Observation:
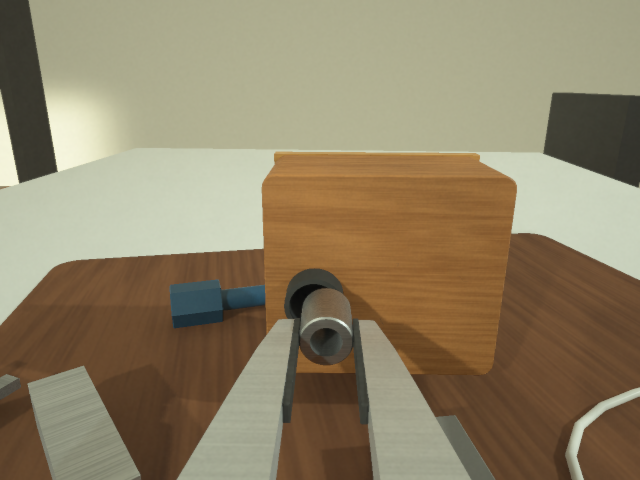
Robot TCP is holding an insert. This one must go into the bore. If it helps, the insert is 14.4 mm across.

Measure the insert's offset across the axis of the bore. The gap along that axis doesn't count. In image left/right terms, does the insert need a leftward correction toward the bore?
Yes
